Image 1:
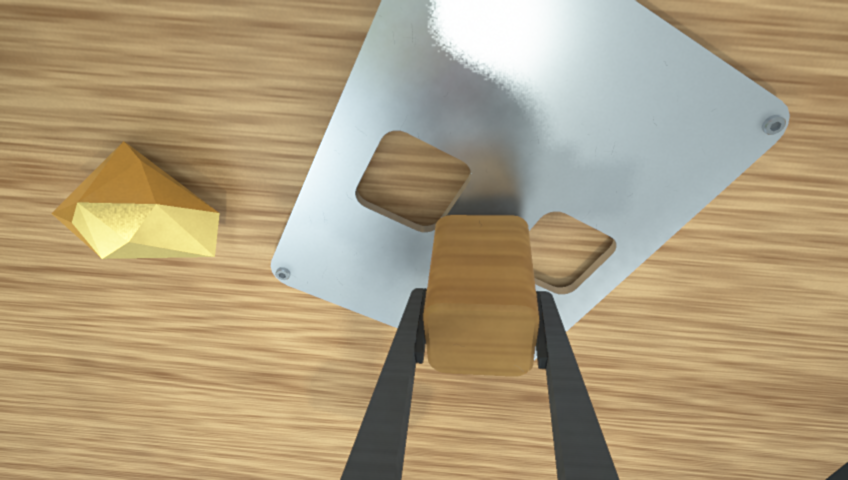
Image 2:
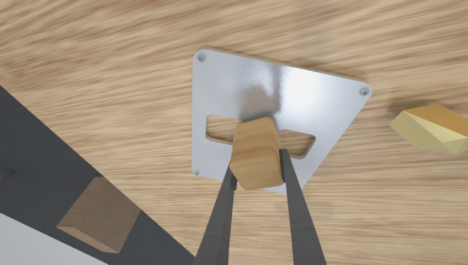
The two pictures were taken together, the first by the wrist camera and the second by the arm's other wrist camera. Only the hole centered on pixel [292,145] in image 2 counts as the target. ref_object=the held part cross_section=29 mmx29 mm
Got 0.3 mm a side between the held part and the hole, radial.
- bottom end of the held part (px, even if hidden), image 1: [481, 248]
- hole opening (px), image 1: [411, 185]
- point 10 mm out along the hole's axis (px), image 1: [409, 202]
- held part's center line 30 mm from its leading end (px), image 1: [480, 319]
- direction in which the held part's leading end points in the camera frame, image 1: [0.10, -0.64, 0.77]
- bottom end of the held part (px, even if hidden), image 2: [258, 134]
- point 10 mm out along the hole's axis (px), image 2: [293, 154]
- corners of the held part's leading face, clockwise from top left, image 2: [235, 125], [270, 116], [279, 143], [247, 150]
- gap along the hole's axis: 4.3 mm
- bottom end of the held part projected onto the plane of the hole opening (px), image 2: [258, 130]
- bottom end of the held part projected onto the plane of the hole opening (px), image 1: [480, 240]
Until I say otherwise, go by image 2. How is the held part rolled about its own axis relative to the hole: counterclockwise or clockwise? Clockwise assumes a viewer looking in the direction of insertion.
counterclockwise
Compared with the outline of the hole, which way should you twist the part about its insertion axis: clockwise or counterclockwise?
Twist it clockwise.
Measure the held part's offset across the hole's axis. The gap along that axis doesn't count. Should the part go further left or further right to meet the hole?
right
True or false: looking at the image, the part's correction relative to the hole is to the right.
True
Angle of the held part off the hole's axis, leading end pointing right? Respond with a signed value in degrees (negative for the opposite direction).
-2.5
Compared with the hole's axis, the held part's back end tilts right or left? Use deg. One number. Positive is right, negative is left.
2.5
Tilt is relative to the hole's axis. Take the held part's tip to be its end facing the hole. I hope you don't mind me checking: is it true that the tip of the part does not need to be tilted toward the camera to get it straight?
No
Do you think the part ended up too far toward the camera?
Yes
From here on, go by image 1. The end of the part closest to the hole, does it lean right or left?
It leans right.
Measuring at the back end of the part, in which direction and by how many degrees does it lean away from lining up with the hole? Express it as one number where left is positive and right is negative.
+2.9°
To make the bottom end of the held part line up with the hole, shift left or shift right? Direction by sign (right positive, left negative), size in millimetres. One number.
-22.5
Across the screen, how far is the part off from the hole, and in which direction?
22.5 mm to the right
